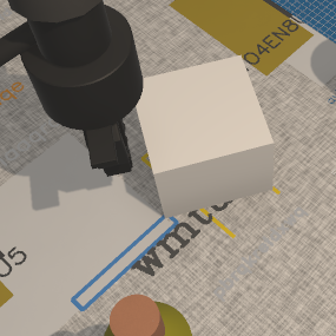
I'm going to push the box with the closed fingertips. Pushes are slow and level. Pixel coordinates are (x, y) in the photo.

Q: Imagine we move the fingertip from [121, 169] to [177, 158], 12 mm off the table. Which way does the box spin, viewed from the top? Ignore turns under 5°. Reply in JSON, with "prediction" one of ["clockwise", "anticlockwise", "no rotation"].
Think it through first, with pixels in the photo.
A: In the photo, it goes mostly right.
The center of mass is at [202, 136]. Projected to the push's height, it's at [205, 153].
The push's line passes through the center of mass.
Pushing right, through the center of mass, slides it with almost no turn.
Answer: {"prediction": "no rotation"}
